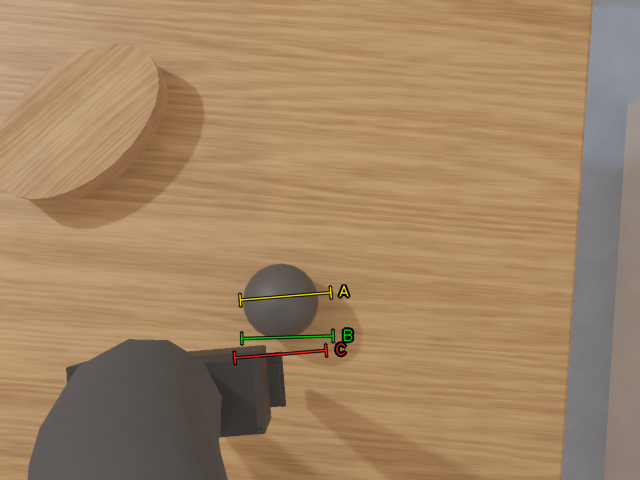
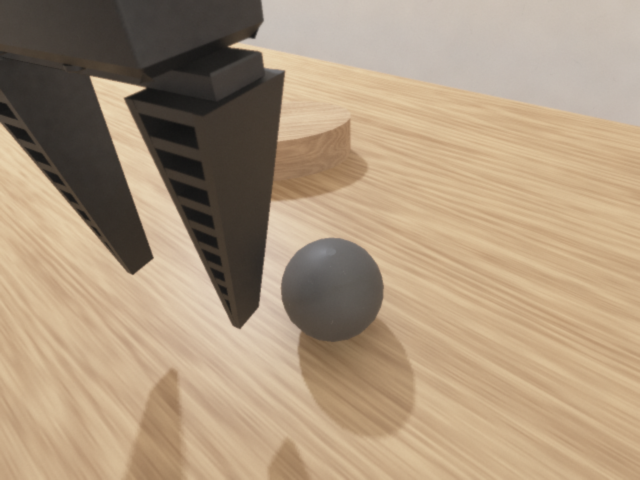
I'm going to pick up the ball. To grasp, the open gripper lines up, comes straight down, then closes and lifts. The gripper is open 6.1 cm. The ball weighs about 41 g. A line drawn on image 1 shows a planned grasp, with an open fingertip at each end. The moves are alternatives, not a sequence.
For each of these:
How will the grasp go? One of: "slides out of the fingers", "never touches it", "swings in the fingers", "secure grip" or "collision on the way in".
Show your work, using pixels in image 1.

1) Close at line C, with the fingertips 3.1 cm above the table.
Open fingertips: [234, 357] and [326, 350]
Way in: clear.
Between the pads: nothing. They close 0.4 cm to the side of it.
Answer: never touches it

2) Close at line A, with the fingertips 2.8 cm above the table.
Open fingertips: [240, 300] and [330, 292]
Way in: clear.
The fingers overlap it by 2.3 cm from their tips.
Width at the pads: 4.9 cm
Once gripped, the pads press on it about 10° from head-on.
Weight: about 41 g
Center of mass: [280, 301], 0.3 cm horizontally from the middle of where it's gripped
The pads can hold that.
Answer: secure grip
